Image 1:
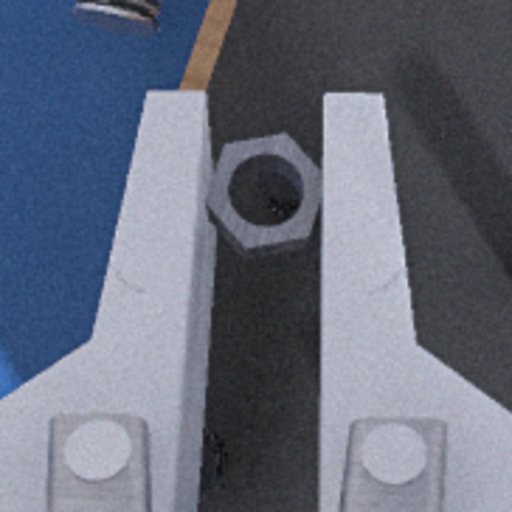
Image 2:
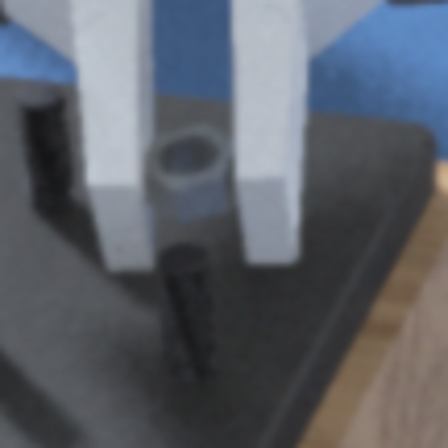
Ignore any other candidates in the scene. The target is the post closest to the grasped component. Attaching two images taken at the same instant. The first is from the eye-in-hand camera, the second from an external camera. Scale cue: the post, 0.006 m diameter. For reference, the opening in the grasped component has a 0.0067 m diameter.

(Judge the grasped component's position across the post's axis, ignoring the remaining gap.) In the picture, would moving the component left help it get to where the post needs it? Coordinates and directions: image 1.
No

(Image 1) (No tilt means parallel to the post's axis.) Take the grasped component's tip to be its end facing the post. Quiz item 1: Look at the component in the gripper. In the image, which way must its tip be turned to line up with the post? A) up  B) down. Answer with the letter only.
A

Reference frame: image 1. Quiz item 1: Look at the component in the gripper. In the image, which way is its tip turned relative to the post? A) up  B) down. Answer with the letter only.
B

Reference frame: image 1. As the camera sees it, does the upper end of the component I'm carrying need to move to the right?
No

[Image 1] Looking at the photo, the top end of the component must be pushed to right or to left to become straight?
left

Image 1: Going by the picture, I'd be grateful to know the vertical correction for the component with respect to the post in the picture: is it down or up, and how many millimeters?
Up, 3.8 mm

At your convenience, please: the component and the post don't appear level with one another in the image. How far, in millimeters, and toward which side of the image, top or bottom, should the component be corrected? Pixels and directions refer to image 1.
Toward the top, 3.8 mm

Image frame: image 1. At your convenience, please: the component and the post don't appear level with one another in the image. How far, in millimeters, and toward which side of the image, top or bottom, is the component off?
Toward the bottom, 3.8 mm
